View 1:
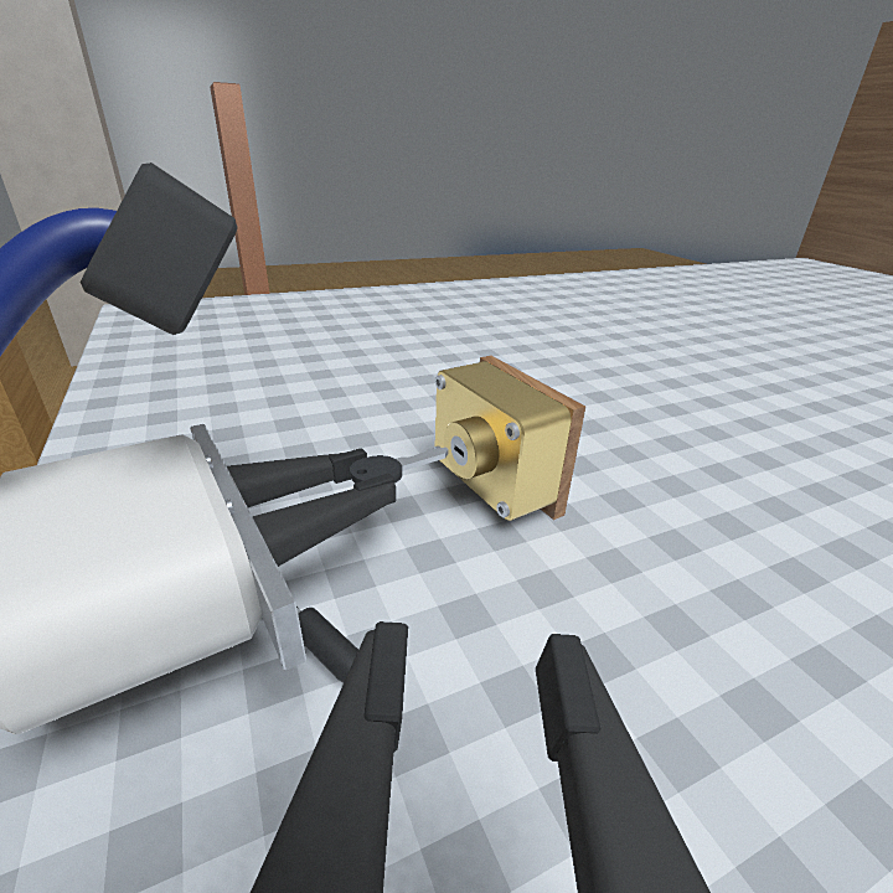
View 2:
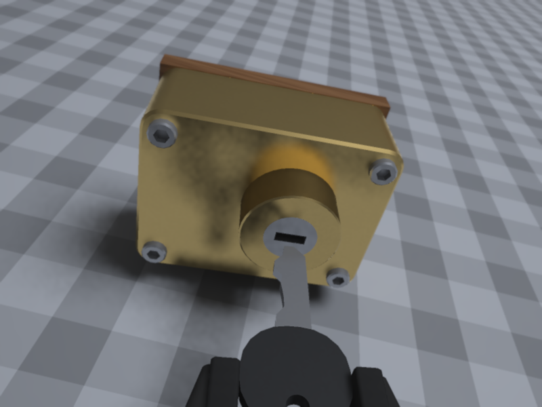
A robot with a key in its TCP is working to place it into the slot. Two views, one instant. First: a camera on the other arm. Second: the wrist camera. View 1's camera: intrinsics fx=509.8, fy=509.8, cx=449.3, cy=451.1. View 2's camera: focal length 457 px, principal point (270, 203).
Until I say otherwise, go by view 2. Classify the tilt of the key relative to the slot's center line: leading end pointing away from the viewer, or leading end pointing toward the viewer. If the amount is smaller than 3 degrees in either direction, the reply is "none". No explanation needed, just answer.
none

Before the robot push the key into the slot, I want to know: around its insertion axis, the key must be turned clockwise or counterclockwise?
Clockwise

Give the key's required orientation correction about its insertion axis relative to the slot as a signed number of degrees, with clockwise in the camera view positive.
4°

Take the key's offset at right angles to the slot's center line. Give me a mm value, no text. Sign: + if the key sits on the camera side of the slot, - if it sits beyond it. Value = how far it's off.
1.5

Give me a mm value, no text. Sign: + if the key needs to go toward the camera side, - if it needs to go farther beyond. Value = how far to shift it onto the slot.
-1.5

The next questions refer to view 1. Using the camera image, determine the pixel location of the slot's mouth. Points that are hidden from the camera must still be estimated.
(459, 450)

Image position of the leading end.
(447, 450)

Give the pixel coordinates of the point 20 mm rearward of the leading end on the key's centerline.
(404, 462)

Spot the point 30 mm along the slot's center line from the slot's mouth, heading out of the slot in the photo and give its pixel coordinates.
(396, 469)

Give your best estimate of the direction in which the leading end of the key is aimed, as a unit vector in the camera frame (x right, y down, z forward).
[0.84, -0.25, 0.48]

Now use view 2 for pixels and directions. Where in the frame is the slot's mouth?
(290, 238)

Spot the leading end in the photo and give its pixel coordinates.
(288, 249)

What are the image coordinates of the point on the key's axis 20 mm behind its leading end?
(291, 319)

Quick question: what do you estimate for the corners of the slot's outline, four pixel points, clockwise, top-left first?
(276, 231), (306, 236), (304, 244), (273, 240)

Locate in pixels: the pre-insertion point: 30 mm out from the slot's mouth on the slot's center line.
(296, 343)

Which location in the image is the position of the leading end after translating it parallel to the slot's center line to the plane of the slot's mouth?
(287, 233)

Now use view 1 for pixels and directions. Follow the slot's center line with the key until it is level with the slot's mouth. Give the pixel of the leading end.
(458, 447)
